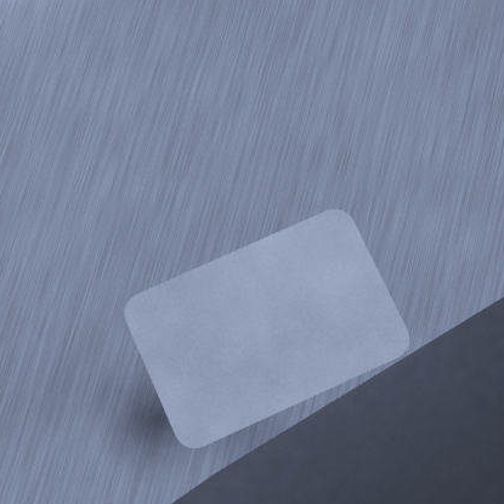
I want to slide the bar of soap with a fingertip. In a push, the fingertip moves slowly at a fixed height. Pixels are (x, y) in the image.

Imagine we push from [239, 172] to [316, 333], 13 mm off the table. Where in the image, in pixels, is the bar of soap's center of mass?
[262, 328]

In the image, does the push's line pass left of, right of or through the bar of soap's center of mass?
Right of it

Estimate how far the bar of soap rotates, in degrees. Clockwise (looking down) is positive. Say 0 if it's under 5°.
39
